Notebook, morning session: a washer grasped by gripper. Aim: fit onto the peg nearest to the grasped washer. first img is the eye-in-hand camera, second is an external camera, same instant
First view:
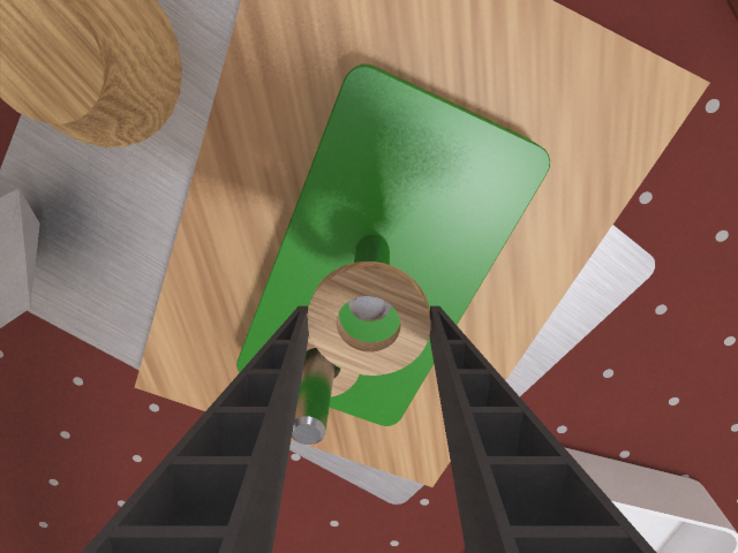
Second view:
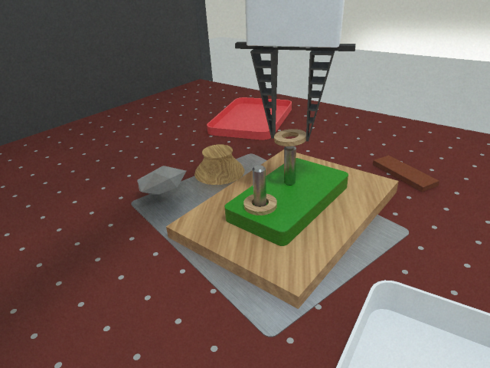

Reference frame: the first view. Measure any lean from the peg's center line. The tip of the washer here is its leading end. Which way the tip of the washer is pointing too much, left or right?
It points too much to the right.
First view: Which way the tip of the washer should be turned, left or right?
It should be turned to the left.
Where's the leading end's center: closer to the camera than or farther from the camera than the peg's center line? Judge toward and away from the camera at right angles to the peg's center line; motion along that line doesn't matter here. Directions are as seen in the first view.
closer
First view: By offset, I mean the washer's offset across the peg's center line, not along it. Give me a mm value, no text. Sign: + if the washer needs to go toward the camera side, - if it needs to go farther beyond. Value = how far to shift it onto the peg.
-1
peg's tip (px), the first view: (370, 306)
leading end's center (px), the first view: (369, 315)
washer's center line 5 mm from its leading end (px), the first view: (368, 323)
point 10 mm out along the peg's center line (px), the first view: (369, 321)
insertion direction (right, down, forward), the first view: [0.02, -0.43, 0.90]
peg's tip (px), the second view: (290, 146)
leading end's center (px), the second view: (290, 139)
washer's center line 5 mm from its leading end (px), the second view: (290, 135)
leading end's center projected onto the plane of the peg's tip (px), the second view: (290, 146)
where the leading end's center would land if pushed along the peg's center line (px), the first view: (370, 302)
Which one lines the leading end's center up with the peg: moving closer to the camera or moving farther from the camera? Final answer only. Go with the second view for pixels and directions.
closer
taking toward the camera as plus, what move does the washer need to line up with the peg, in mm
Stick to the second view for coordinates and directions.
+1 mm
